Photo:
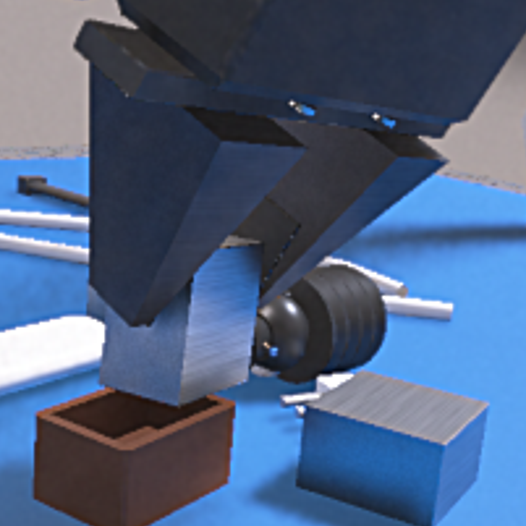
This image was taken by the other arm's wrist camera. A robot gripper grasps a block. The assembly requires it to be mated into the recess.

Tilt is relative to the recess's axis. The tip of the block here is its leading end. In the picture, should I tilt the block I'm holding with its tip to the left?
No
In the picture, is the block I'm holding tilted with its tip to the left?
Yes
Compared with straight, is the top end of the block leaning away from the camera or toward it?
Away
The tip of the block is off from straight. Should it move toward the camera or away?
away
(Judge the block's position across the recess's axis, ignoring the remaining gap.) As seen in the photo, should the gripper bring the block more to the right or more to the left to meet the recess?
It should bring it more to the left.
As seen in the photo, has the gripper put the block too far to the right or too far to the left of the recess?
It has put it too far to the right.
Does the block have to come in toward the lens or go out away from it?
in
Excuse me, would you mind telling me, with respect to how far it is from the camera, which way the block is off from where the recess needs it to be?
Too far from the camera
